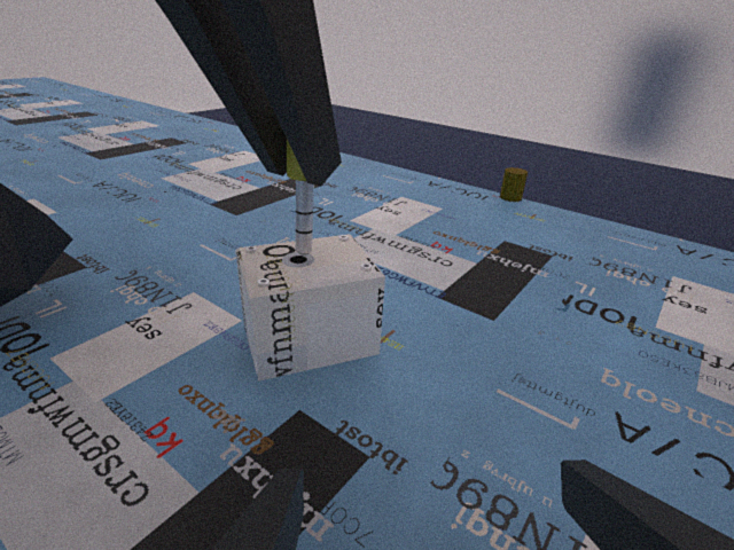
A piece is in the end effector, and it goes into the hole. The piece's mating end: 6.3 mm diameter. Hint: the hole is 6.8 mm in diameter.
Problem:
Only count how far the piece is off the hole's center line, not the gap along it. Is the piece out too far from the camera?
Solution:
Yes
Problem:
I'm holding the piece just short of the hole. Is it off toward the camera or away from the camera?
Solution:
It's off away from the camera.
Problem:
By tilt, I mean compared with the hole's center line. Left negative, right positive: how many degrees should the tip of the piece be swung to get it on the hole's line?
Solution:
2°
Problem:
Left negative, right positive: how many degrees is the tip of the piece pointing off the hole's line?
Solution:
-2°
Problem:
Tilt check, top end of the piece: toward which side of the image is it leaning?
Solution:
Right
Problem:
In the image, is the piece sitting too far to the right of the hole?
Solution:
Yes
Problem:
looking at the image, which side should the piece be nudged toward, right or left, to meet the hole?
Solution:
left
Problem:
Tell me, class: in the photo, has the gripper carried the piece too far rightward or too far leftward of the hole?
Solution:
It has carried it too far rightward.
